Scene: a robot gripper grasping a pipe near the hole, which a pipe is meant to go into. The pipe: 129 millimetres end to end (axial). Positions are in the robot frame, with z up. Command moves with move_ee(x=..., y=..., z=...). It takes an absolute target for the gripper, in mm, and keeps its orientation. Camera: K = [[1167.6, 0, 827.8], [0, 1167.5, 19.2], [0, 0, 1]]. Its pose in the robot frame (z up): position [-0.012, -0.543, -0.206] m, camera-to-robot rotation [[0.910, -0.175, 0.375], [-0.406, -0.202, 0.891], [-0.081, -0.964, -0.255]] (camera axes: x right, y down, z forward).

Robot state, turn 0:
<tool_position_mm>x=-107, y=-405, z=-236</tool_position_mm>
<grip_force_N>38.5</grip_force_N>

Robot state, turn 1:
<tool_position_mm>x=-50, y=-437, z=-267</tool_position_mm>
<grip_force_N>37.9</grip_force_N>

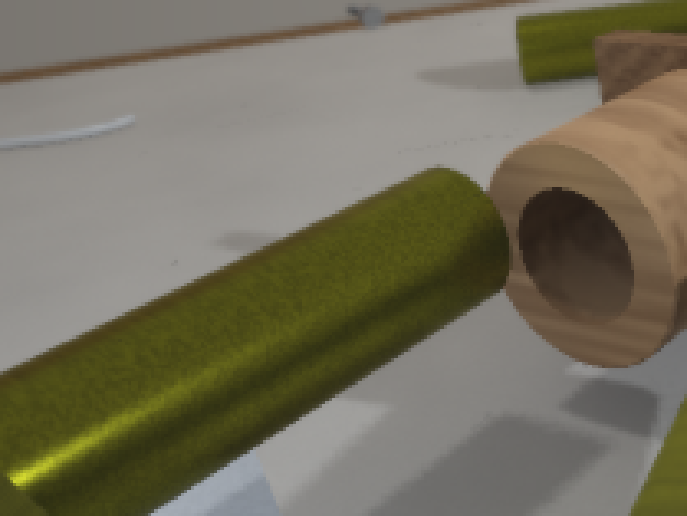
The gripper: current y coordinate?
-437 mm

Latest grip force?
37.9 N
